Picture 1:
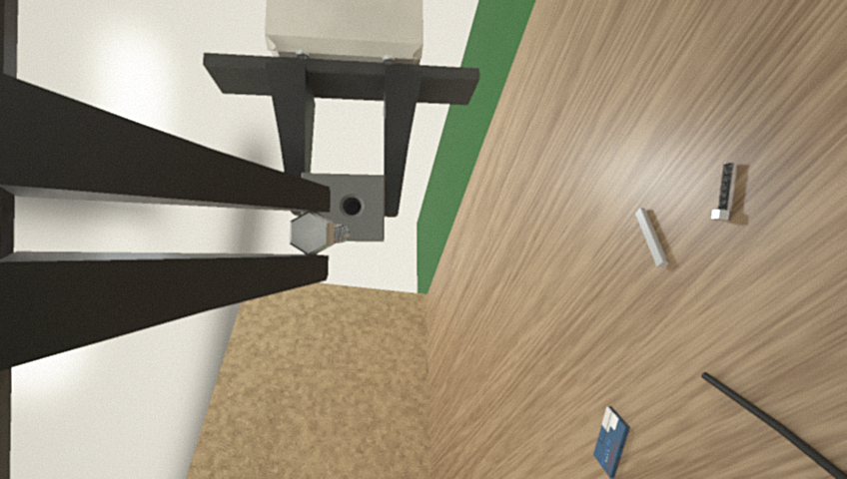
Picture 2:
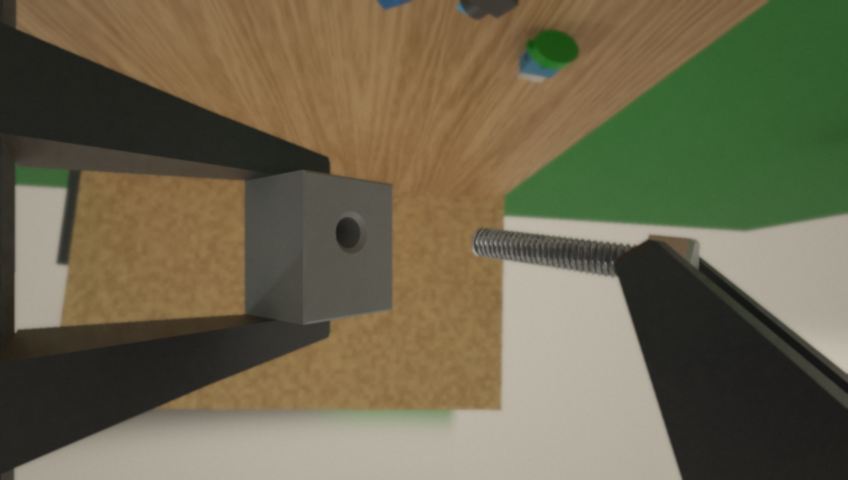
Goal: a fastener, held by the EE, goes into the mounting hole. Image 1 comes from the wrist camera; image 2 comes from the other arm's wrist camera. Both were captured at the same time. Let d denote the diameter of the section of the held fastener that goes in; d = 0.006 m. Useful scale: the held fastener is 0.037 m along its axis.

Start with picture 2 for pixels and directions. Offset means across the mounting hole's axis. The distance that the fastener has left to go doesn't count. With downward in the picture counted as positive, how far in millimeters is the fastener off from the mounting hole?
+2.5 mm

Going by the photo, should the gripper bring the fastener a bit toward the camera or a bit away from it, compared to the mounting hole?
A bit toward the camera, 10.6 mm.

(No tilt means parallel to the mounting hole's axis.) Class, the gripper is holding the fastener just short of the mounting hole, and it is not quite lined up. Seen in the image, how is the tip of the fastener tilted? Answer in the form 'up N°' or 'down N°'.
up 7°

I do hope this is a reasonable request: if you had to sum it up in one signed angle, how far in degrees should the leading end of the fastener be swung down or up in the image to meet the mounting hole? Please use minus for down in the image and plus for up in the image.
-7°
